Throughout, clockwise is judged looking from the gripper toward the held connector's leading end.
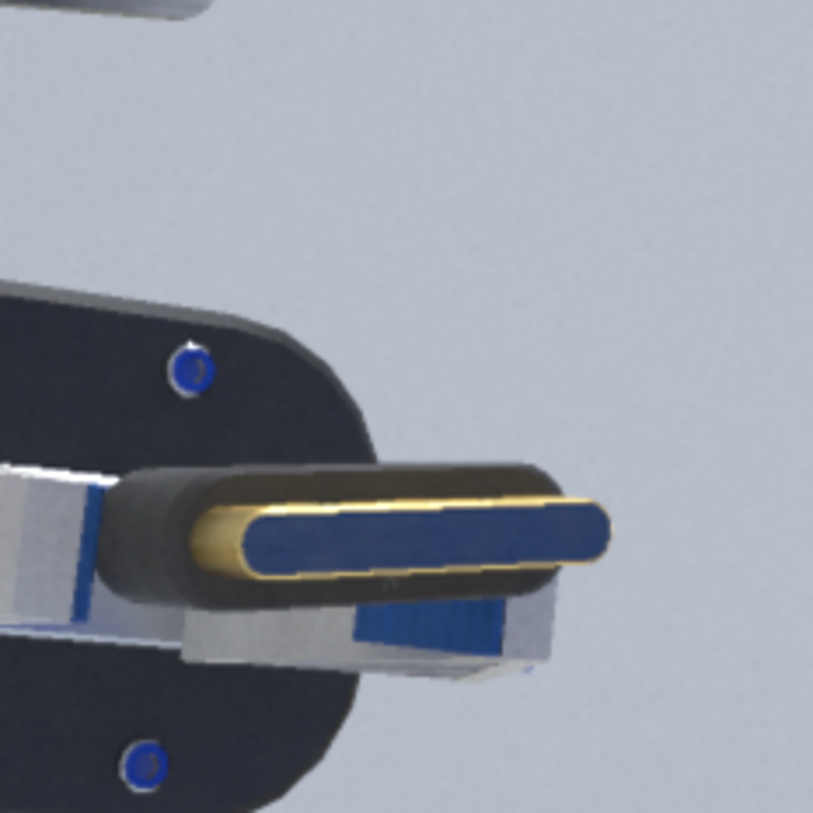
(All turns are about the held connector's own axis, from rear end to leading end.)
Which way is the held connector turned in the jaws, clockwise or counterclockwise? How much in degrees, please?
clockwise, 7°
